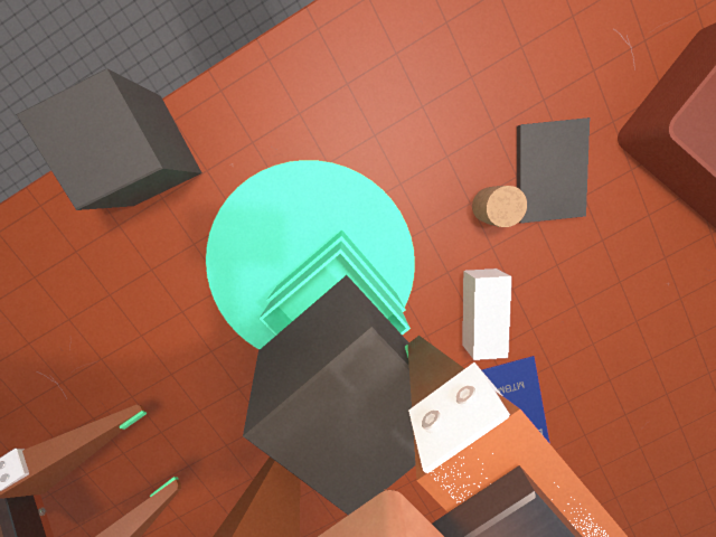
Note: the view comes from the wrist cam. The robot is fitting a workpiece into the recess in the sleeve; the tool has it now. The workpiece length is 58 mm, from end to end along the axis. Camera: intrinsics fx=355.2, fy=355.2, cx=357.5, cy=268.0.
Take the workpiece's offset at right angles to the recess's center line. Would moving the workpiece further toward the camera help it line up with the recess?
Yes
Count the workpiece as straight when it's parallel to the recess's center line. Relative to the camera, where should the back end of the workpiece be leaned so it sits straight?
Toward the camera
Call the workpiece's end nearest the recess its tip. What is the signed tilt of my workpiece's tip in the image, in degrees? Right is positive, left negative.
-8°
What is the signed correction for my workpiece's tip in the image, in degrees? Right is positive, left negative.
8°
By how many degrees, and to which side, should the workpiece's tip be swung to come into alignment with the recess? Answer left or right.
8 degrees, right
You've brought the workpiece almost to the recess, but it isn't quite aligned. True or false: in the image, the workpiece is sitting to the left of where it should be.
False
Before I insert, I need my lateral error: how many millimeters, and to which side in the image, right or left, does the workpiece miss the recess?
3 mm, right
